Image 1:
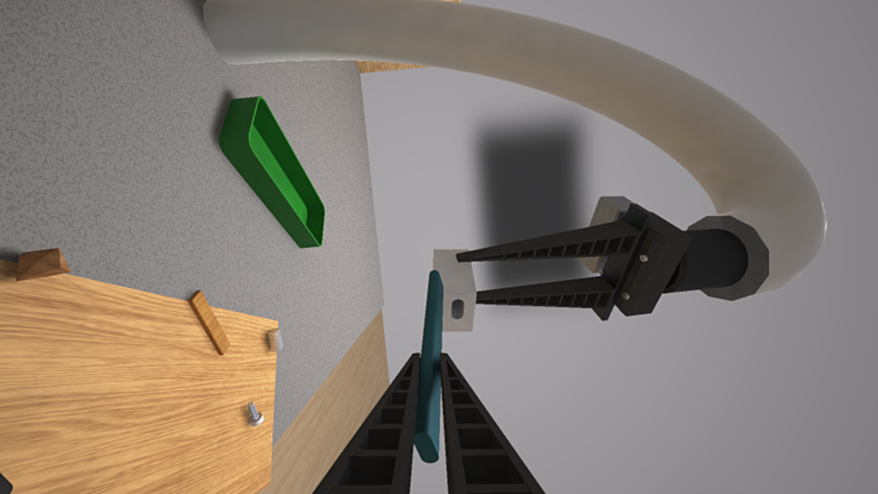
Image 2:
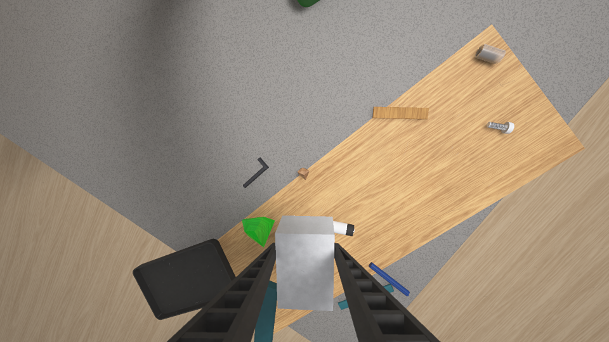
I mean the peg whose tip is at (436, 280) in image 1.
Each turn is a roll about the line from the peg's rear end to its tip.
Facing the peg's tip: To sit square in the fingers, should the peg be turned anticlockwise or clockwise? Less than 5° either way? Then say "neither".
anticlockwise
